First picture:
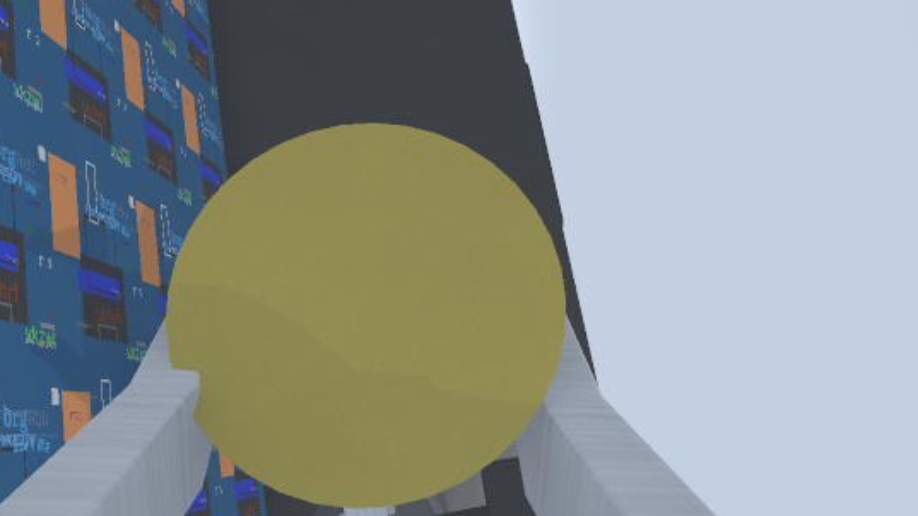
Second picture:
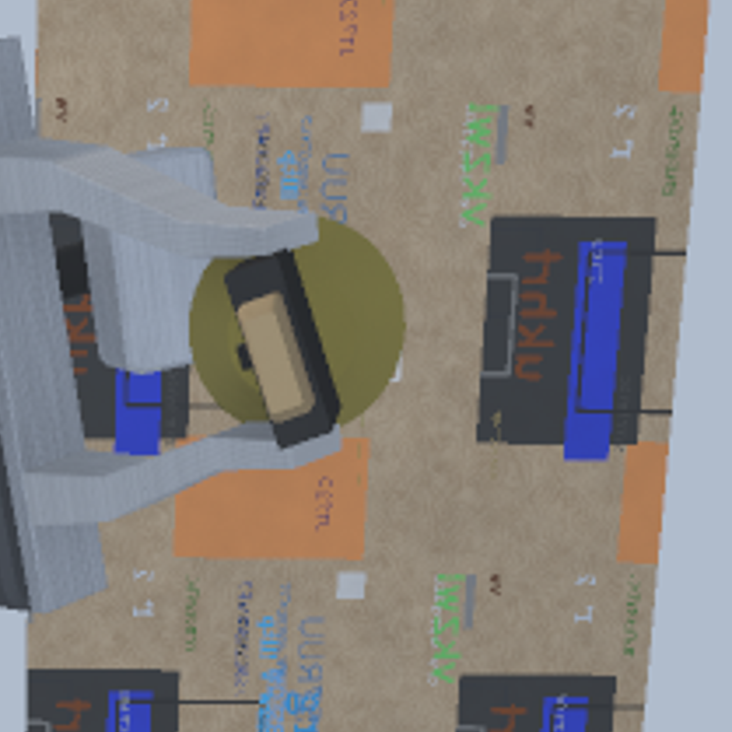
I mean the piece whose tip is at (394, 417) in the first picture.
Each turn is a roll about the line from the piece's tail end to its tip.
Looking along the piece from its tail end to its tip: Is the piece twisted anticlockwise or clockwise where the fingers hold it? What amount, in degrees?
Clockwise, 11°
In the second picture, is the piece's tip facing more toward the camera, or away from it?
Toward
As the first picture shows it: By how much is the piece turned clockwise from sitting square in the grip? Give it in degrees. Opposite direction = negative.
11
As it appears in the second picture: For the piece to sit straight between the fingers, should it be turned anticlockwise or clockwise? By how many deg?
Clockwise, 11°
